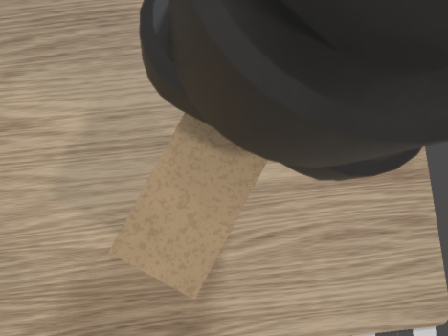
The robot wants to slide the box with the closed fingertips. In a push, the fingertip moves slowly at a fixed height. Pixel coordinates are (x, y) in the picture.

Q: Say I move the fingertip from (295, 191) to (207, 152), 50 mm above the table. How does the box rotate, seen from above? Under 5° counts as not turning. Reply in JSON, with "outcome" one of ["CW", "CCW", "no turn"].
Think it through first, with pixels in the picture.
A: In the picture, it goes mostly left.
The center of mass is at (183, 203).
The push's line passes above the center of mass.
Pushing left, above the center of mass, turns it counterclockwise.
Answer: {"outcome": "CCW"}
